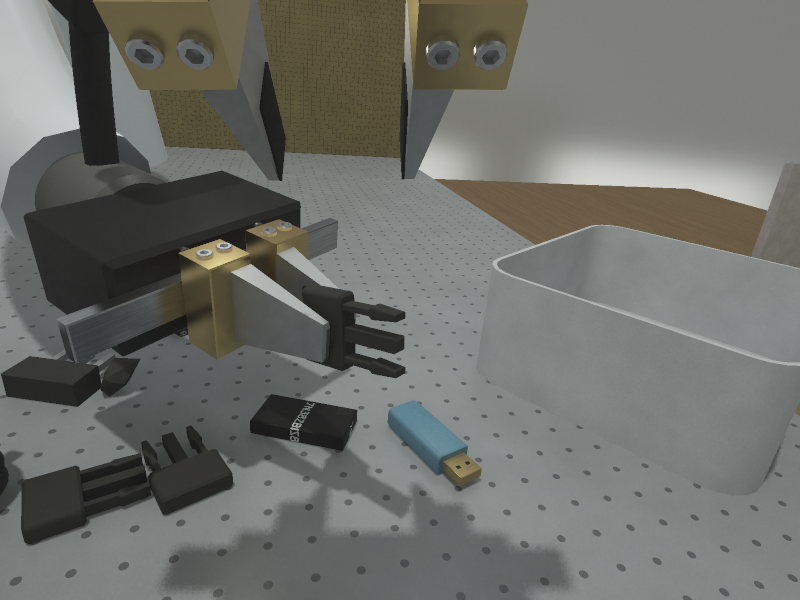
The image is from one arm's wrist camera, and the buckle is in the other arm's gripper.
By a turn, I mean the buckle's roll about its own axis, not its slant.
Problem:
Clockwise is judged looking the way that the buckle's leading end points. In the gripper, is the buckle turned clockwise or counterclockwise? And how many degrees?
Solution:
Counterclockwise, 9°
